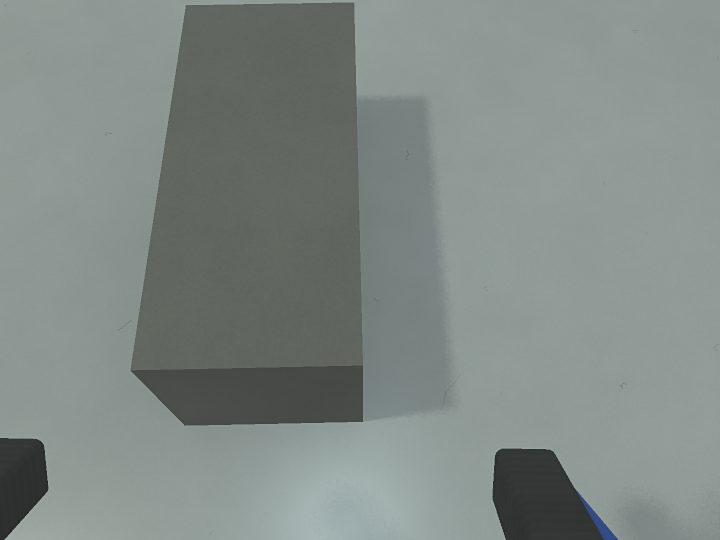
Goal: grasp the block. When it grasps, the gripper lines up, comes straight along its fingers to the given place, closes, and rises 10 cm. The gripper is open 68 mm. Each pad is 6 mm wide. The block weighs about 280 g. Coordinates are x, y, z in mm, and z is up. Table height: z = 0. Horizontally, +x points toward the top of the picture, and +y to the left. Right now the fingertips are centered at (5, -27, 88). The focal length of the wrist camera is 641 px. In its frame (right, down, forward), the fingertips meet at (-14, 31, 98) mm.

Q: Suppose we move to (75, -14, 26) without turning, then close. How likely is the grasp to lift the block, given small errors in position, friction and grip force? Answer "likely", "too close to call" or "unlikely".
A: likely

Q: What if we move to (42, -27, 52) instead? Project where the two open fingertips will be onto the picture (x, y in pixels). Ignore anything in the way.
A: (151, 330) and (449, 336)

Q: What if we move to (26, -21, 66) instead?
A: (88, 374) and (431, 381)

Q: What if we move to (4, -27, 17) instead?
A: (170, 522) and (441, 528)

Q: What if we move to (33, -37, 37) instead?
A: (203, 386) and (482, 392)

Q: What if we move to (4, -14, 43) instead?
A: (77, 510) and (394, 516)
